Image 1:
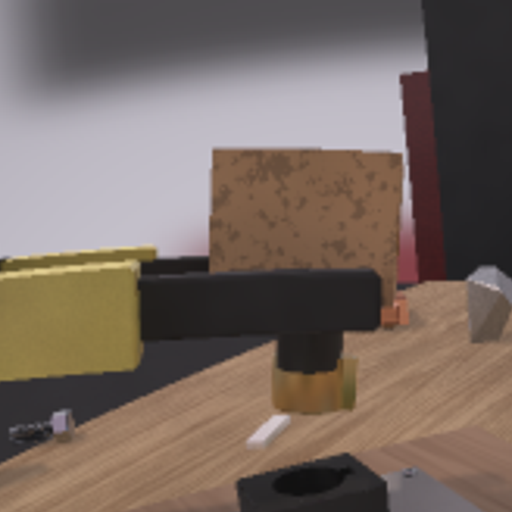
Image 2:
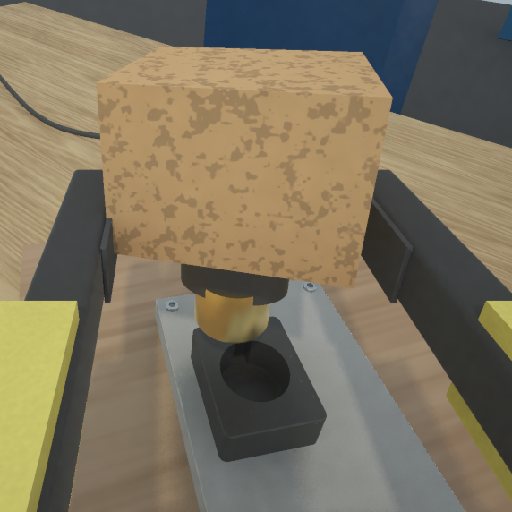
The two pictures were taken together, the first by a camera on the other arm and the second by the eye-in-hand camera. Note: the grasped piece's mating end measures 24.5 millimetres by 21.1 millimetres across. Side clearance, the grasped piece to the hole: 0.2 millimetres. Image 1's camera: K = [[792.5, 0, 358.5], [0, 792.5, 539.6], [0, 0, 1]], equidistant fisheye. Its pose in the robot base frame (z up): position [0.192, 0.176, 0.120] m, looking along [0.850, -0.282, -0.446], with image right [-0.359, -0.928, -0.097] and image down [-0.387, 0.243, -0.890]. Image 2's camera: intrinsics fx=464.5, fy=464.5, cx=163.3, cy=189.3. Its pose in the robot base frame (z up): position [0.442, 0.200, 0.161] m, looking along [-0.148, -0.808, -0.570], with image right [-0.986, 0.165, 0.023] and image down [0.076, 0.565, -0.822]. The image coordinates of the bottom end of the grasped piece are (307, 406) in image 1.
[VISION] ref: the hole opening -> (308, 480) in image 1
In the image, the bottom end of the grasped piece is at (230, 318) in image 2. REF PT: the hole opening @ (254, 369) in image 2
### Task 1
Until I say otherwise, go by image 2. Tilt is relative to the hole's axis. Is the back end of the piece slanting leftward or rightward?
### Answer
It slants leftward.

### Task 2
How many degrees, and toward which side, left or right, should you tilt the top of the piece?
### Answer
5 degrees, right

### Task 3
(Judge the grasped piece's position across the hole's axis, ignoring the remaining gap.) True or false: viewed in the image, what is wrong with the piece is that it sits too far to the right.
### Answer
False

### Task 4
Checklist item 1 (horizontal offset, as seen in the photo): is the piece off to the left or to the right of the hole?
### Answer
Left

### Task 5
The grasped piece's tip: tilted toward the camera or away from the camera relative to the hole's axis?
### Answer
Toward

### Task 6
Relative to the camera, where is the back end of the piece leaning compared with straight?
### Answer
Away from the camera

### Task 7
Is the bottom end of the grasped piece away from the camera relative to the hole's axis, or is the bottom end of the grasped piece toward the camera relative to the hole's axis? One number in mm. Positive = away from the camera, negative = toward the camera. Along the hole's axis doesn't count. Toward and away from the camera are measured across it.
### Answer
0.6

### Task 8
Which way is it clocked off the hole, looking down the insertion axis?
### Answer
Clockwise

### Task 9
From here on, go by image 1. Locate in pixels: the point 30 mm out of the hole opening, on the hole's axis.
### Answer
(295, 381)

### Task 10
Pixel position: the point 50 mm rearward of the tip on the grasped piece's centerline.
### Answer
(314, 234)

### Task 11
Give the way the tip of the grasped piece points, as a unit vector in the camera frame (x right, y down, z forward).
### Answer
[-0.05, 0.92, 0.39]

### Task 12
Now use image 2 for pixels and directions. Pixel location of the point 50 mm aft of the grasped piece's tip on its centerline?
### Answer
(241, 157)

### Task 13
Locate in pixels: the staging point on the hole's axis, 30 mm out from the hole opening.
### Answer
(269, 302)

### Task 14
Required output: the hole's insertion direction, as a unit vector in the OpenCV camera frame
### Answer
[-0.02, 0.82, 0.57]

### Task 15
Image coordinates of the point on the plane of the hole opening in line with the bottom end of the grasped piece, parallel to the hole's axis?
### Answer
(224, 359)

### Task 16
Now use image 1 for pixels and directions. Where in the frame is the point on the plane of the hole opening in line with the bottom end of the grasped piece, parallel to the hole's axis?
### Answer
(315, 468)

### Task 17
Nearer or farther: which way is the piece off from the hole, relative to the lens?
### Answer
Farther
